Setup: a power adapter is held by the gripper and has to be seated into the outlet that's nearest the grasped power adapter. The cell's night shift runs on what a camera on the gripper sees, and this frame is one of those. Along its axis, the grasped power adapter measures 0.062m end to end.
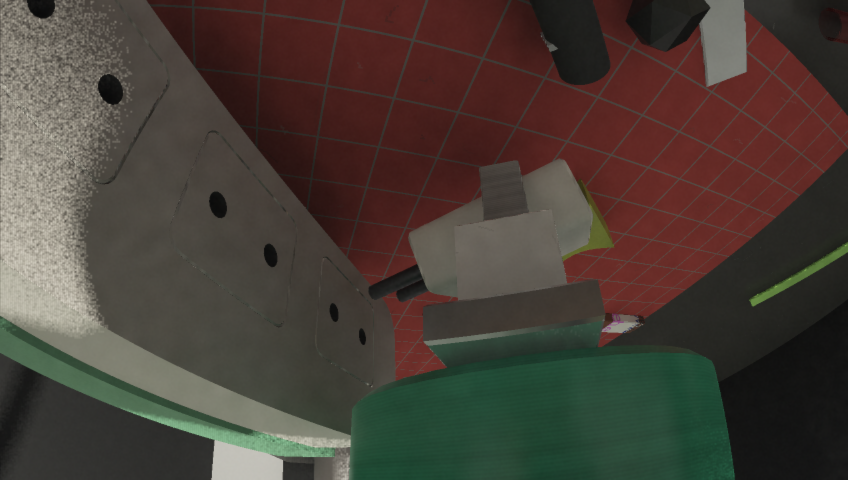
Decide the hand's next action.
Tilt the power adapter's tail end 13 deg toward the bottom of the picture and 4 deg further from the camera, pivoting on its tip. Turn it 22 deg clockwise, as seen from its tail end. Shift the power adapter 7.0 mm toward the bottom of the picture and 5.6 mm nearer to the camera. Then push it straight in.
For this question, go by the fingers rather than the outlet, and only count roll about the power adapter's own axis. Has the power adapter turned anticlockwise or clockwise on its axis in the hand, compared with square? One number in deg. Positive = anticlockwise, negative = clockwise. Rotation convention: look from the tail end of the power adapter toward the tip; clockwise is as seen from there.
21
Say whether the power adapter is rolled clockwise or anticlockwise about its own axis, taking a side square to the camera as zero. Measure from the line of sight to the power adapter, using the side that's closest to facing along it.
clockwise
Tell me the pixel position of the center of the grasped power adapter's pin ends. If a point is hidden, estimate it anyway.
[386, 295]
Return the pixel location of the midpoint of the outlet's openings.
[349, 325]
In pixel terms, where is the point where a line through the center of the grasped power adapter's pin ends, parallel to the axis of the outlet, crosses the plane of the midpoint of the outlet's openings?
[352, 301]
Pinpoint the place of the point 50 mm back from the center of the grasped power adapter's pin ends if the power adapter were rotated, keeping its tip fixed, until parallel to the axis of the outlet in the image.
[552, 262]
